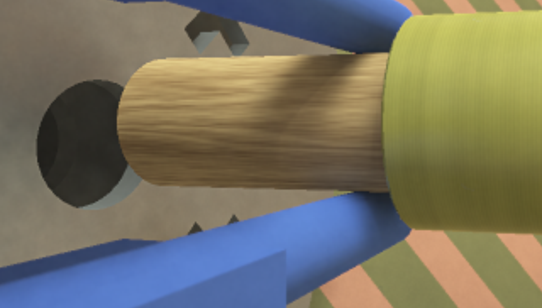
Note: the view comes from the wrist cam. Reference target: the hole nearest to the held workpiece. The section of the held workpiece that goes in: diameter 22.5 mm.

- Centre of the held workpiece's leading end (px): (159, 122)
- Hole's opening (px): (100, 144)
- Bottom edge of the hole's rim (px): (97, 209)
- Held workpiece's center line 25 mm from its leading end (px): (287, 122)
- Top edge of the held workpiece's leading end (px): (161, 71)
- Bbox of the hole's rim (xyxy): [36, 79, 152, 209]
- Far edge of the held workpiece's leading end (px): (195, 124)
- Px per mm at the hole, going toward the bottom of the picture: 5.5
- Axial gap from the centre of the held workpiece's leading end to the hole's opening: 11.7 mm
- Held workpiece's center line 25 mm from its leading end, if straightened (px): (283, 125)
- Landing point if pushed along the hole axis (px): (106, 121)

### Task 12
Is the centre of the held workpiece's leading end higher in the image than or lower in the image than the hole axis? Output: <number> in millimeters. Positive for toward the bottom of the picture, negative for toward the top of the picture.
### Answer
-4.2

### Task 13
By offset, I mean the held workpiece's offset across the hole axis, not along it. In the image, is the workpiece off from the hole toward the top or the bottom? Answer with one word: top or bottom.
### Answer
top

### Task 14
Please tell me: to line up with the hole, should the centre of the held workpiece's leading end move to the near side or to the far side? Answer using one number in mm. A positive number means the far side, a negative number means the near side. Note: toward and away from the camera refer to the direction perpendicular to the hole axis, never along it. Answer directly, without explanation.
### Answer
-0.9

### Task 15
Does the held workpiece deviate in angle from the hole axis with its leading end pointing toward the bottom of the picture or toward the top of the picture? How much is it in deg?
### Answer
1° down

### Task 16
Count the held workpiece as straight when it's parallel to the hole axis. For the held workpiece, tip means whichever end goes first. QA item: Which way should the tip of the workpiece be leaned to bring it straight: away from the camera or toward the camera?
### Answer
The tip should be leaned 2° away from the camera.

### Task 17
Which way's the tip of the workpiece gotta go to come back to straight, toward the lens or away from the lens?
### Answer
Away
